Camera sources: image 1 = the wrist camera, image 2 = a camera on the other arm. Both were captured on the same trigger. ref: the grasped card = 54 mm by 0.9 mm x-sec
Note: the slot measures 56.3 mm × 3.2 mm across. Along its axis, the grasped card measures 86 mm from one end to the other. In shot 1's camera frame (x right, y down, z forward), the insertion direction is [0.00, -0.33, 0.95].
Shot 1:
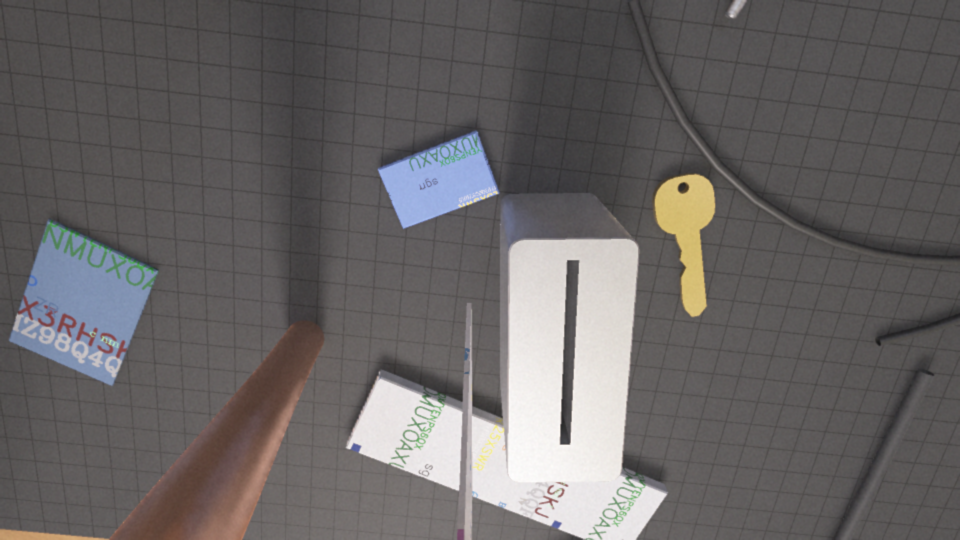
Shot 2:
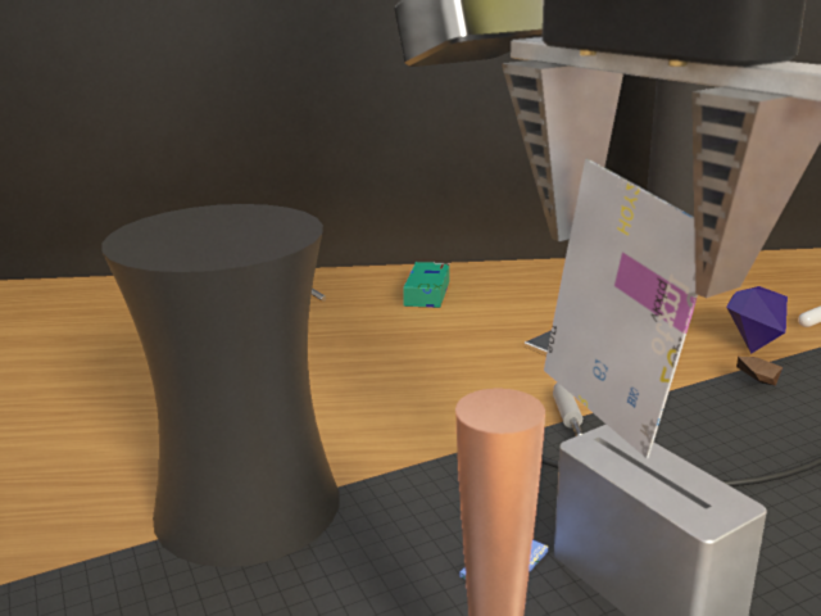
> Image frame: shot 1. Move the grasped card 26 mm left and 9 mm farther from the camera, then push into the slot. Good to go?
No. That move goes the wrong way. Swing the grasped card's back end 2° right and 11° closer to the camera, pivoting on its tip. Shift the grasped card 26 mm right and 9 mm farther from the camera. Then guide it straight in.
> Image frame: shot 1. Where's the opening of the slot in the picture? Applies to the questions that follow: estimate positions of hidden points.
[568, 357]
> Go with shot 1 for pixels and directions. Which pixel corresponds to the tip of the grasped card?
[469, 404]
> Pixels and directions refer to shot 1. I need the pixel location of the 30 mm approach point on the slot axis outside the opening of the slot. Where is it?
[588, 419]
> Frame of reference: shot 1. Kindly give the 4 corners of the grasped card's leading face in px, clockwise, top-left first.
[466, 308], [471, 308], [472, 484], [468, 484]
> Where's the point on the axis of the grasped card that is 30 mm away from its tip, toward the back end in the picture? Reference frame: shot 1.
[466, 523]
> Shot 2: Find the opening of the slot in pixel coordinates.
[648, 470]
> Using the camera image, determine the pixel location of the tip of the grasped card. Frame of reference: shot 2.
[592, 411]
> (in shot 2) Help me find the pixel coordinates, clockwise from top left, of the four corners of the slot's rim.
[593, 439], [599, 436], [712, 506], [706, 509]
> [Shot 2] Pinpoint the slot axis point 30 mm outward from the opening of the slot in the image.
[655, 401]
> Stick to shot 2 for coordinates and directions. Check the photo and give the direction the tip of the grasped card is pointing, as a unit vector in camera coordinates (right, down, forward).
[-0.07, 0.84, 0.54]
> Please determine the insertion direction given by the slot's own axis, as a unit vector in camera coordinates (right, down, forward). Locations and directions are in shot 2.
[0.02, 0.92, 0.39]
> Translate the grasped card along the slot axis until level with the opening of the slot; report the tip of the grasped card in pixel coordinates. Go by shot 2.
[587, 487]
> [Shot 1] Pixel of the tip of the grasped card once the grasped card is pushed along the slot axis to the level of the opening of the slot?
[471, 340]
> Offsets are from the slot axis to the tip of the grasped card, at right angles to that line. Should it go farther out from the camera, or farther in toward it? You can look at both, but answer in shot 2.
Farther out from the camera, 16 mm.
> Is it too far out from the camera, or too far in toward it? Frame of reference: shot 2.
Too far in toward the camera, 16 mm.
